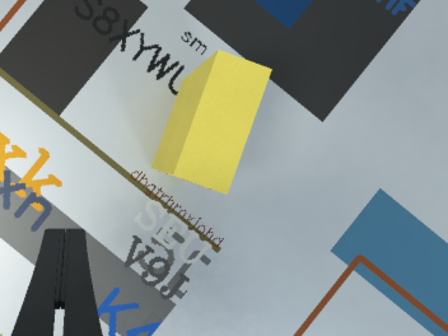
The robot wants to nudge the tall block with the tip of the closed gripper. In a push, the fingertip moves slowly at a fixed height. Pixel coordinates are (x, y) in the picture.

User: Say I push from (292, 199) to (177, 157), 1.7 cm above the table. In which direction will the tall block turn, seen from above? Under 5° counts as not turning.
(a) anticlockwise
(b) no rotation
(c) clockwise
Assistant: c
